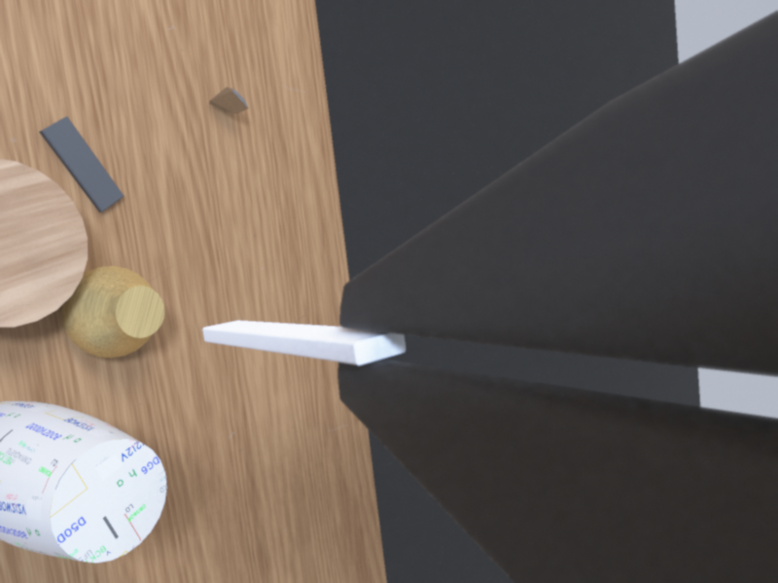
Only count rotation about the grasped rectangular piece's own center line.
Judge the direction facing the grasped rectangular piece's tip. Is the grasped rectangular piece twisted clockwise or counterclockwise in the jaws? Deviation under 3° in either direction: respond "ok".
Clockwise
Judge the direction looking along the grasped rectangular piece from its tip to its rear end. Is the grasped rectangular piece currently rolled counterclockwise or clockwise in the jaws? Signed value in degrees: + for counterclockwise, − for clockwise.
-12
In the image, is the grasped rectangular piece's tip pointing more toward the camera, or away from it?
Away
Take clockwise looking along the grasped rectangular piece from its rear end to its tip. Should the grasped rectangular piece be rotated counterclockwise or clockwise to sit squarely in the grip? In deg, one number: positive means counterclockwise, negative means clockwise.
-12
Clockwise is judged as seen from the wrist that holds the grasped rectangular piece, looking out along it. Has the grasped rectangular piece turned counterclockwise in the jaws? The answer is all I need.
Yes
